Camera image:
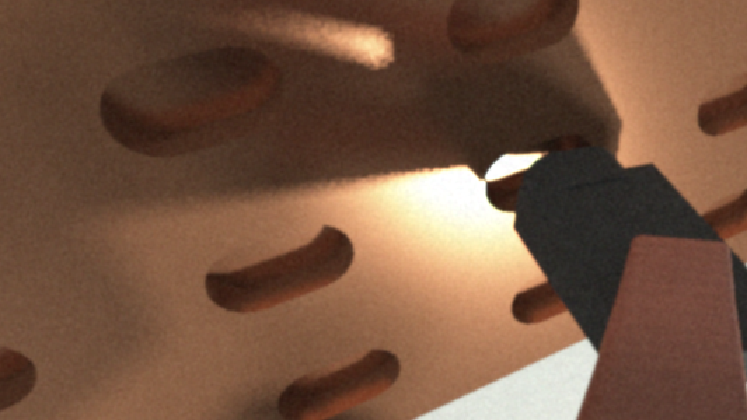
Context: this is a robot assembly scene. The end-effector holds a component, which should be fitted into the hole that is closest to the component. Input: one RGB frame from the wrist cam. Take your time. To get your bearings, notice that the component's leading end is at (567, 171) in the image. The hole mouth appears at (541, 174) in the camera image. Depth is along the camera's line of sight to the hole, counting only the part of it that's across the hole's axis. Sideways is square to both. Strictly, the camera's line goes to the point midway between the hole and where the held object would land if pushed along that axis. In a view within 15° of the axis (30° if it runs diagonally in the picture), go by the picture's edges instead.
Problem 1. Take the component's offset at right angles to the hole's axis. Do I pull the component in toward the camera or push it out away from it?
Pull it in toward the camera, 2.3 mm.
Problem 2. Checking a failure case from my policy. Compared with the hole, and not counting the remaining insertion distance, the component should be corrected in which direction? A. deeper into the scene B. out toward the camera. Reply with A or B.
B
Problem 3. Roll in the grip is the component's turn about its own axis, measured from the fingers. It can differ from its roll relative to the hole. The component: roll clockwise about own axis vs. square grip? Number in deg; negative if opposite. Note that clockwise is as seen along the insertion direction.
+15
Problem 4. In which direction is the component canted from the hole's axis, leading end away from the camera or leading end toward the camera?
toward
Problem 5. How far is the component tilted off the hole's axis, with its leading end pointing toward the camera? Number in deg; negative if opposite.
+6
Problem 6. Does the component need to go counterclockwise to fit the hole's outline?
Yes
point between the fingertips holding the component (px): (677, 288)
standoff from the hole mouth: 1.2 mm
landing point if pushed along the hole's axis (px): (564, 168)
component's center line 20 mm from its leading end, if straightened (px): (622, 235)
